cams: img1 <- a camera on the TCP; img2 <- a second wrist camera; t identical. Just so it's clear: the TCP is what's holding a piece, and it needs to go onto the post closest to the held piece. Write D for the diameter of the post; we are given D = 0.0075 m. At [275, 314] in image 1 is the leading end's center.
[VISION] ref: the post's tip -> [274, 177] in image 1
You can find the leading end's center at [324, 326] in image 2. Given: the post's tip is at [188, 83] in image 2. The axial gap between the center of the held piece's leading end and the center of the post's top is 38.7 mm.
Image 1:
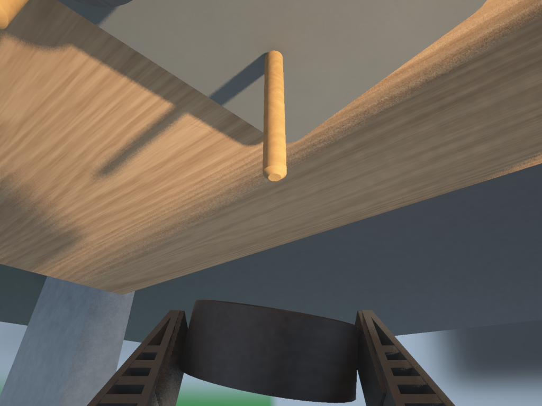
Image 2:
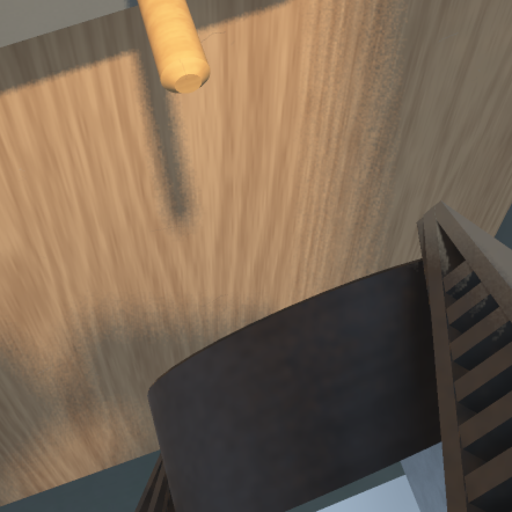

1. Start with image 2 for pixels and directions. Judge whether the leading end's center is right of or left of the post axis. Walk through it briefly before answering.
Leading end at [324, 326], post at [188, 83]
Gap along the axis ≈ 38.7 mm
Pushed straight on, it lands at [237, 99]
Its miss has a component of 41.4 px right
Scale that way ≈ 6.68 px/mm
Offset = 41.4 / 6.68 = 6.2 mm
Answer: right

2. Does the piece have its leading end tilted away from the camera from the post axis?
no

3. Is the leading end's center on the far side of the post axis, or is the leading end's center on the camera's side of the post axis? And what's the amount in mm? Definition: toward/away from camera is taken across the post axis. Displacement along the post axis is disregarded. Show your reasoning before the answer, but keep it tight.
Image 2: leading end at [324, 326], post at [188, 83]
Image 1: leading end at [275, 314], post at [274, 177]
Let g be the gap along the axis, d the offset away from image 2's camera, and s the offset to the right in image 2
s ≈ 6.2 mm
In image 2 it looks 33.0 mm out along the axis: 0.73 g + 0.68 d - 0.03 s = 33.0
In image 1 it looks -0.1 mm across the axis (right is positive): -0.67 d + 0.74 s = -0.1
Solving: g = 38.9 mm, d = 7.0 mm
Answer: far side, 7.0 mm
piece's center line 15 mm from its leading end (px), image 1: [266, 377]
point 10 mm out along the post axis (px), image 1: [274, 205]
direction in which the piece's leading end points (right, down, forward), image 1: [0.15, -0.91, 0.38]
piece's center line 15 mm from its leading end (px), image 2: [372, 456]
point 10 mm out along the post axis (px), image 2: [204, 134]
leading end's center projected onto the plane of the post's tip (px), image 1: [274, 194]

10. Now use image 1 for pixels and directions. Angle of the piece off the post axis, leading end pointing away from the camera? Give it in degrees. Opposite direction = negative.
-10

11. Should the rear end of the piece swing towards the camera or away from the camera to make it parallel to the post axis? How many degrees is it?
towards, 10 degrees

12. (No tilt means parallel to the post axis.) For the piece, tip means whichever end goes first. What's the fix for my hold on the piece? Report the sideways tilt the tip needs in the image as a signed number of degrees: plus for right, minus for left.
-9°

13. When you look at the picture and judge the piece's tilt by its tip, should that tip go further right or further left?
The tip should go further left.
